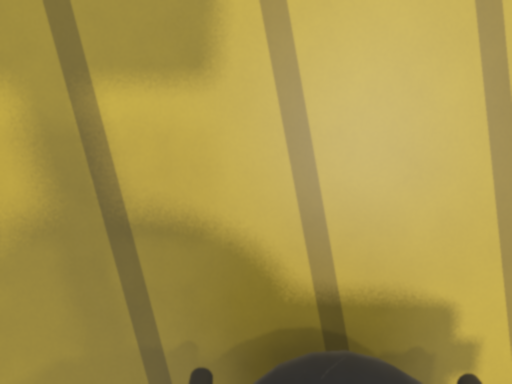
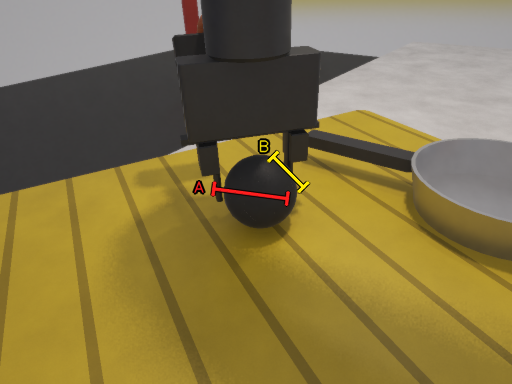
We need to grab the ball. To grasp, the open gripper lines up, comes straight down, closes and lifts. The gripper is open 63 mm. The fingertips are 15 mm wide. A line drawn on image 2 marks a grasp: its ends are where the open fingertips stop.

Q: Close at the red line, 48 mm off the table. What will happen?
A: It slips out as the fingers close.
